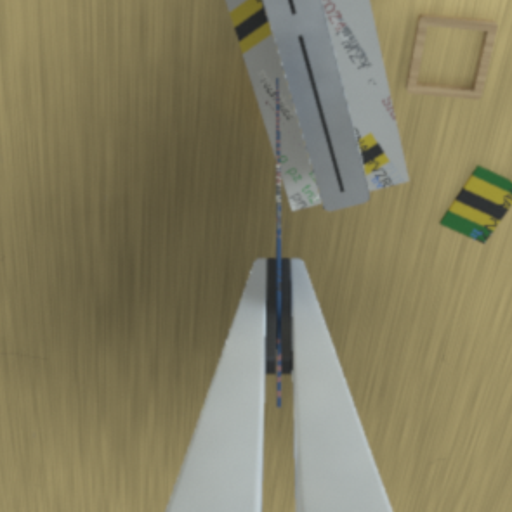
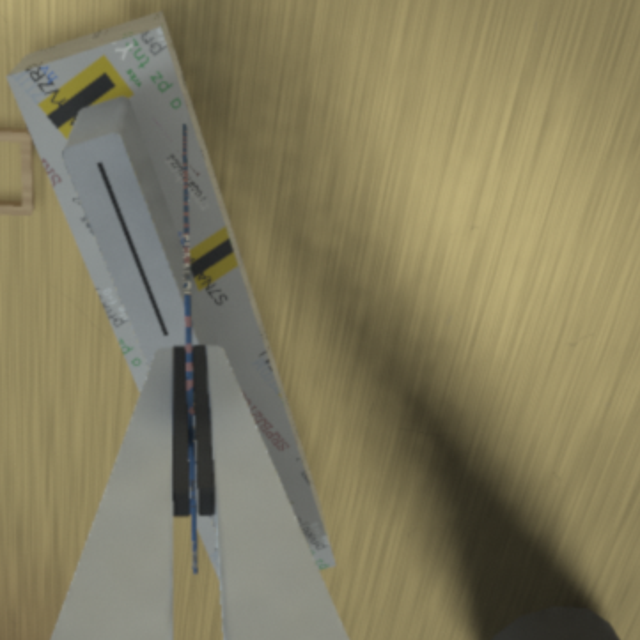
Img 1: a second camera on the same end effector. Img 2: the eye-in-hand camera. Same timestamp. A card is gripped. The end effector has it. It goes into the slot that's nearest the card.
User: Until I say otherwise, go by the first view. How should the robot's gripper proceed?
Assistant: Twist the card 16 degrees anticlockwise, as seen from its rear end. Move the card 15 mm to the right and 11 mm nearer to the camera. Then slide it straight in.
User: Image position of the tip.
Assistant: [277, 161]
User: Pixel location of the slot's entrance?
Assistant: [322, 118]
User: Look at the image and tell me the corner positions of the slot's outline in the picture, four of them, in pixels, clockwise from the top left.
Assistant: [298, 39], [303, 37], [344, 189], [340, 190]
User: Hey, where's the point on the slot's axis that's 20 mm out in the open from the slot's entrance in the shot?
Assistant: [325, 141]
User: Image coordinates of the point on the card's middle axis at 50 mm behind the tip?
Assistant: [278, 236]
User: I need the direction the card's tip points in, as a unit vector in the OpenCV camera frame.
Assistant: [-0.01, -0.52, 0.86]
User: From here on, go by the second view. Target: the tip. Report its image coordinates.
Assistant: [187, 225]
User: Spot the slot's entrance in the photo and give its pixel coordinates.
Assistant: [134, 253]
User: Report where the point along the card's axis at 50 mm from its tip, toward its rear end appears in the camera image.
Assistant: [189, 327]
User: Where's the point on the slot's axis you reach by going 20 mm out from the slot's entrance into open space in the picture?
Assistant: [131, 287]
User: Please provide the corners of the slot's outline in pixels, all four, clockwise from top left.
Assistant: [97, 166], [103, 164], [167, 332], [163, 333]
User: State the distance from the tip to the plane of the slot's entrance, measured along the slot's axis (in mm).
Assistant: 9 mm
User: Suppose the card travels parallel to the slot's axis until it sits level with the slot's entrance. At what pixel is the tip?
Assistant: [186, 213]
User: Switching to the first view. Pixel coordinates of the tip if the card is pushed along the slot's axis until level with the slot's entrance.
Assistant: [277, 151]
